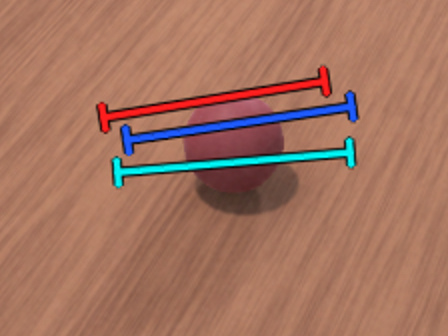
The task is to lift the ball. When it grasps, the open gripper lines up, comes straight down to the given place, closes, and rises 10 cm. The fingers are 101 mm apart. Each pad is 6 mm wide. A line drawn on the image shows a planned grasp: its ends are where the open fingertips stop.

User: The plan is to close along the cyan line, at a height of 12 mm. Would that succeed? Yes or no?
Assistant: Yes
